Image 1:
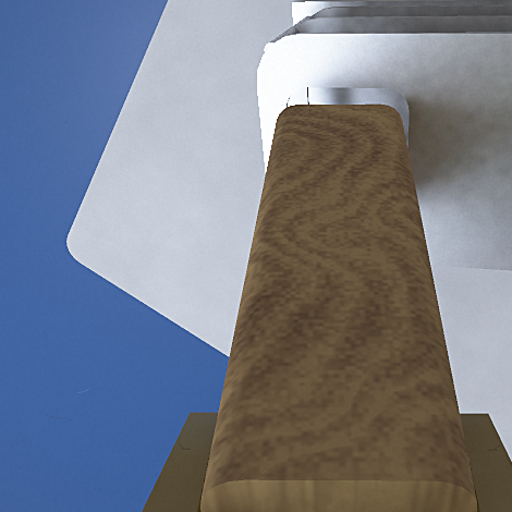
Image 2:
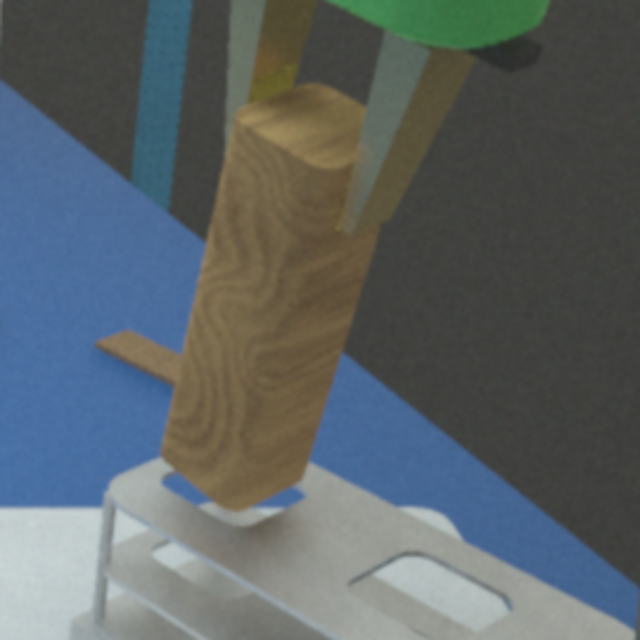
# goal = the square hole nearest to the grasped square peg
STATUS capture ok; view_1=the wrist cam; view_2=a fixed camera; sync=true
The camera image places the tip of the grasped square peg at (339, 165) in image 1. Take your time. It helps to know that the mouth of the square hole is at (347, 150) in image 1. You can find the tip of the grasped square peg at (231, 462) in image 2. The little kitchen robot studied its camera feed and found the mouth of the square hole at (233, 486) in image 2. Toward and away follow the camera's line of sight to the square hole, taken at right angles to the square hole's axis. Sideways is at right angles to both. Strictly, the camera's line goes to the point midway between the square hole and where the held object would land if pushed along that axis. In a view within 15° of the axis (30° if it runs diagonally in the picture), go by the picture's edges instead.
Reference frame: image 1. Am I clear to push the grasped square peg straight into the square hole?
Not yet. Tilt the grasped square peg's tail end 12° left, pivoting on its tip. Roll it 2° counterclockwise, as seen from its tail end. Shift the grasped square peg 1.8 mm closer to the camera. Then push it straight in.
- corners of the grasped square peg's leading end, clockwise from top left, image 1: (274, 104), (404, 104), (396, 218), (281, 218)
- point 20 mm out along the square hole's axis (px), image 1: (336, 171)
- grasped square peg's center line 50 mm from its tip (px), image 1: (339, 245)
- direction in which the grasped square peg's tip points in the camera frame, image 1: [0.01, -0.65, 0.76]
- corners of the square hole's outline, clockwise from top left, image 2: (151, 479), (227, 446), (316, 493), (239, 530)
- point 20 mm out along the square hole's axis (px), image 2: (240, 440)
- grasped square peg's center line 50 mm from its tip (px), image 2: (259, 358)
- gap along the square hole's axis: 10.4 mm
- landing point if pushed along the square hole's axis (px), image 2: (228, 486)
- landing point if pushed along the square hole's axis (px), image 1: (344, 154)
